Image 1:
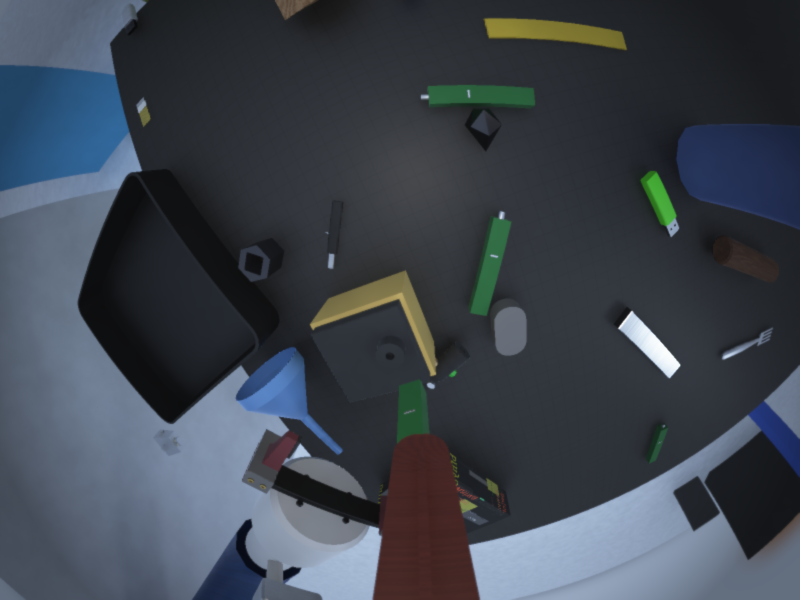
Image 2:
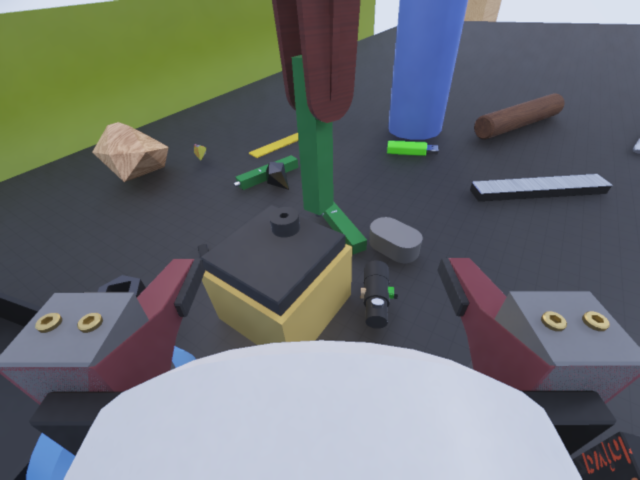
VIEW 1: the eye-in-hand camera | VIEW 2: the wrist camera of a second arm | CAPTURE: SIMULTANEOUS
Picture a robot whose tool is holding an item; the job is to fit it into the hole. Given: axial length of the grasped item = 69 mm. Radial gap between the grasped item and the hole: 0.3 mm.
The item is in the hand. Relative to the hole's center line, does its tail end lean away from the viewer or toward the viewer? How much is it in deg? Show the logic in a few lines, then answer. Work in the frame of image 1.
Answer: Tip at (412, 384)
30 mm back along its center line: (413, 421)
If it were straight, that would be at (410, 423)
The difference has a component of 1.9 px toward the viewer
At about 1.51 px/mm, that's 1.9 / 1.51 = 1.3 mm
Its tail end leans asin(1.3 / 30) = 2° that way, so its tip points away from the viewer
Final answer: 2° toward

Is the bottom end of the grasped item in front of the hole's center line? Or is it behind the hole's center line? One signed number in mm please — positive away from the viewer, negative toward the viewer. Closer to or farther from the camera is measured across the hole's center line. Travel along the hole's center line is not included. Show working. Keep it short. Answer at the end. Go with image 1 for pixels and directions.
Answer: Image 1: tip at (412, 384), hole at (389, 356)
Image 2: tip at (319, 214), hole at (284, 215)
Let g be the gap along the axis, d the offset away from image 1's camera, and s the offset to the right in image 1
s ≈ 13.7 mm
In image 1 it looks 13.0 mm out along the axis: 0.55 g + 0.84 d - 0.06 s = 13.0
In image 2 it looks -2.2 mm out along the axis: 0.81 g - 0.56 d + 0.18 s = -2.2
Solving: g = 3.9 mm, d = 13.9 mm
Final answer: 13.9

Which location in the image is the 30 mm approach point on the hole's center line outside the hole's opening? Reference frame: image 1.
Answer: (383, 391)

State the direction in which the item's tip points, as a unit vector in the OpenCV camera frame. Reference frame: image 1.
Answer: [0.02, -0.34, 0.94]

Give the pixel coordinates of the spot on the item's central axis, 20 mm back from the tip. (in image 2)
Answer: (317, 178)

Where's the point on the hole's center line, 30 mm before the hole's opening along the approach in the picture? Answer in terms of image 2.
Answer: (275, 163)

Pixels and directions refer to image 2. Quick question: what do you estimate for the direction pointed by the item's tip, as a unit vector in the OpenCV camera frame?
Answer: [0.04, 0.79, 0.62]

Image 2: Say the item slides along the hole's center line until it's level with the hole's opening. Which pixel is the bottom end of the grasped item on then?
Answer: (319, 220)

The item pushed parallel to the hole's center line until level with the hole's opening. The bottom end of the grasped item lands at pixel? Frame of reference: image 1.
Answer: (412, 380)

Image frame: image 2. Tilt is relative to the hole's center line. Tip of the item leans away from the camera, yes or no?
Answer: No
